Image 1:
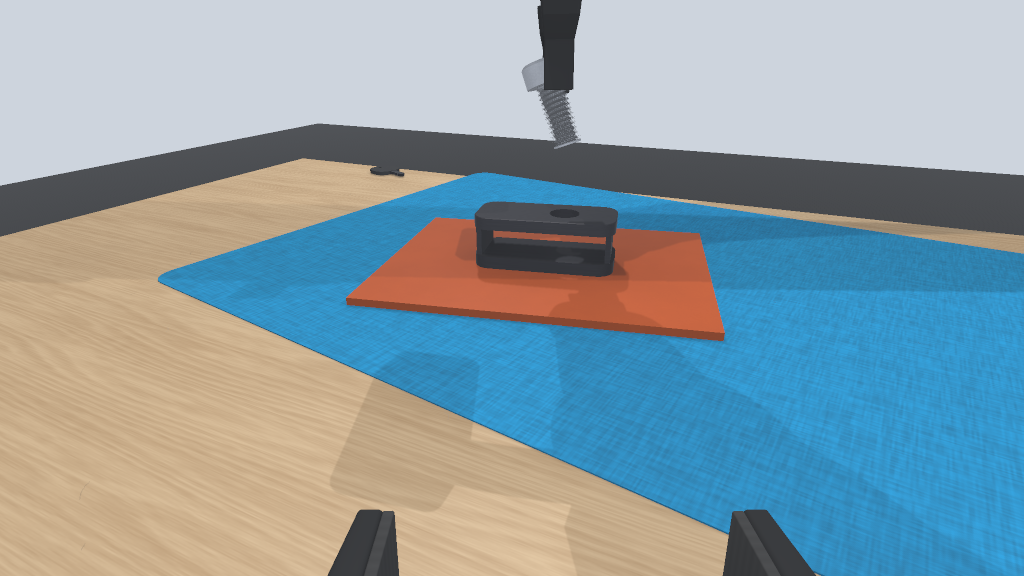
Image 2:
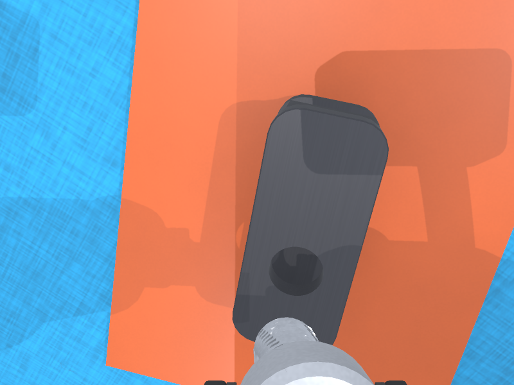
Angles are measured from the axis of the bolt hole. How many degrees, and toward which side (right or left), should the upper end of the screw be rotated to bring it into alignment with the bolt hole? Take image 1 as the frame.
19° to the right
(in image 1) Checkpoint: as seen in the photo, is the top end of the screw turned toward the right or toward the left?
left
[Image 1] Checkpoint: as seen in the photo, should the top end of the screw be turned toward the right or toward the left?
right
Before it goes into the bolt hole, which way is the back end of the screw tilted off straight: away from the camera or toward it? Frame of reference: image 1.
The back end is tilted 10° away from the camera.
